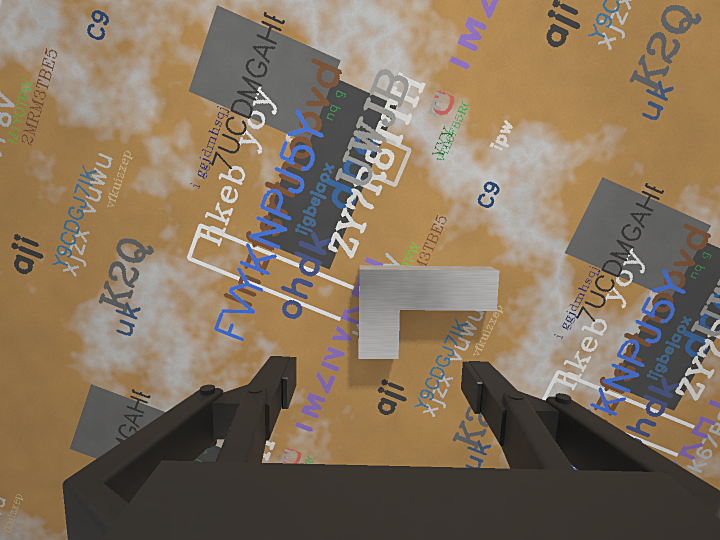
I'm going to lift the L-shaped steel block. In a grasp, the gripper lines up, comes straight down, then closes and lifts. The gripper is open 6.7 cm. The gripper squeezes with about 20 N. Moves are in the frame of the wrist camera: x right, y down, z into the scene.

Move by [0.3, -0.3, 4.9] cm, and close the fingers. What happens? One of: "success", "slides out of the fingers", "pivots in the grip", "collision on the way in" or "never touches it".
never touches it

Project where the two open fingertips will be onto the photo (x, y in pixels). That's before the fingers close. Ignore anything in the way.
[316, 341] and [443, 344]

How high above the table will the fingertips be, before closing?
1.7 cm

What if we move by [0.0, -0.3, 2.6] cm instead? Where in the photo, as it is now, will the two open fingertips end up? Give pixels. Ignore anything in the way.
[305, 351] and [448, 355]

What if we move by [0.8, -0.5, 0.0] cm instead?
[317, 359] and [481, 363]

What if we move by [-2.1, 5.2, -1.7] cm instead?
[231, 524] and [414, 528]

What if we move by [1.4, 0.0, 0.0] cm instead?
[332, 370] and [496, 374]

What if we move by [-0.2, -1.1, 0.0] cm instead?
[292, 344] and [456, 348]
